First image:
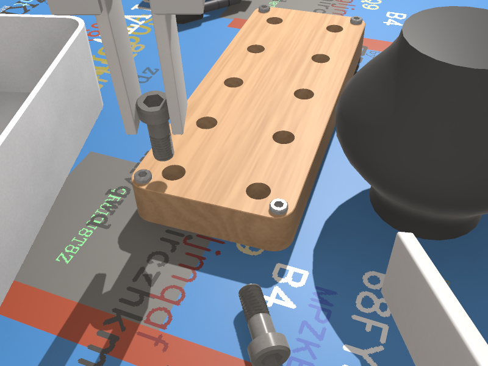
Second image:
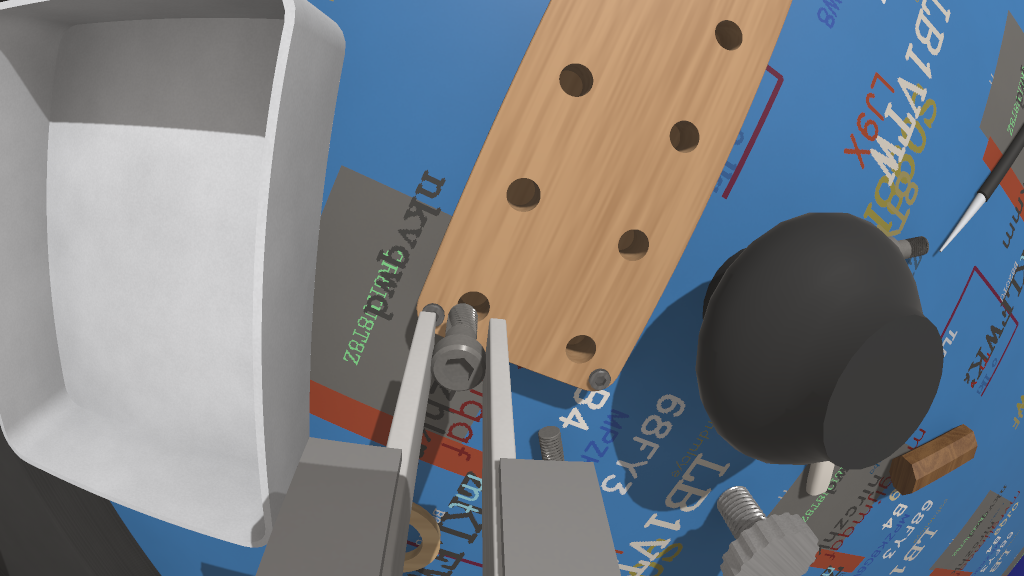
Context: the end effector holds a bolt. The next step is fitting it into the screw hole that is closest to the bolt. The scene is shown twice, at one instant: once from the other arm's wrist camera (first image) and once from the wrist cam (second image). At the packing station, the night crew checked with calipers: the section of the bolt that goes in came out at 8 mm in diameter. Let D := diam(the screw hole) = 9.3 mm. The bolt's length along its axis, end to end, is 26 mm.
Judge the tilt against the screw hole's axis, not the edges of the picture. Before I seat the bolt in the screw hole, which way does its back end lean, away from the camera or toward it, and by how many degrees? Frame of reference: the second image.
Away from the camera, by 7.3 degrees.

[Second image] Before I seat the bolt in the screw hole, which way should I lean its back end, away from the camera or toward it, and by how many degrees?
Toward the camera, by 7.3 degrees.

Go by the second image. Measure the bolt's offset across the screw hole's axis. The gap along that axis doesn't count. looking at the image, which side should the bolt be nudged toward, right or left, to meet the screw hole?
right
